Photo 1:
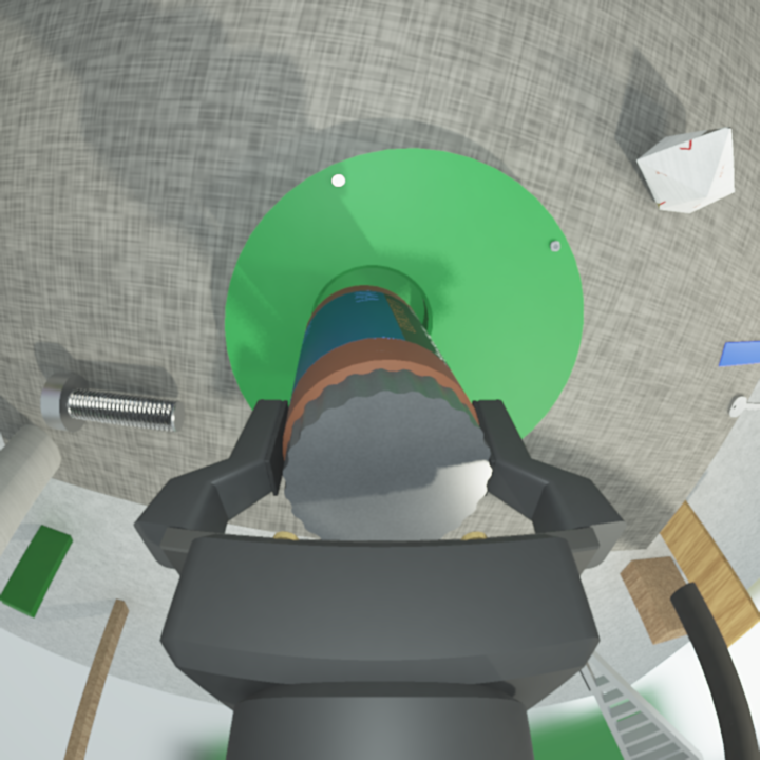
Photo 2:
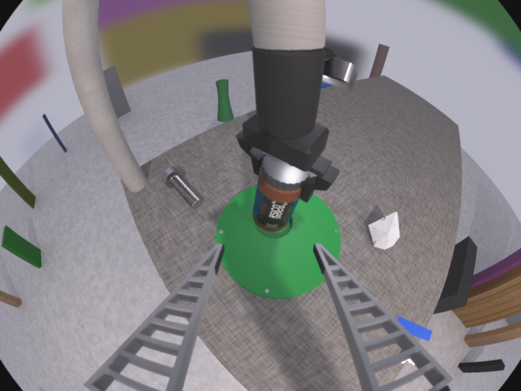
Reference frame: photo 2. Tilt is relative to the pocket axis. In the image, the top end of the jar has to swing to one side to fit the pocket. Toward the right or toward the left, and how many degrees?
Toward the left, 5°

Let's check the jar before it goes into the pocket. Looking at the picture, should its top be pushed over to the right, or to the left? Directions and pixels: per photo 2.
Left

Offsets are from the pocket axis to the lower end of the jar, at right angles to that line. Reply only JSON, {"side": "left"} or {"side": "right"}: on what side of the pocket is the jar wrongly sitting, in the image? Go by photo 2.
{"side": "left"}

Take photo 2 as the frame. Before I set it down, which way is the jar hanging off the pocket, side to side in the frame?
Left

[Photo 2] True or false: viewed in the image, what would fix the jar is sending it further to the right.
True

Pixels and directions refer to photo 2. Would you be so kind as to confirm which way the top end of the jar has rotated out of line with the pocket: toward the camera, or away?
Away

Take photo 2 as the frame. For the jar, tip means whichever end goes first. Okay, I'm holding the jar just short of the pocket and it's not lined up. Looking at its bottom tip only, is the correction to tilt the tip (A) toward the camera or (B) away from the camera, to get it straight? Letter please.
B
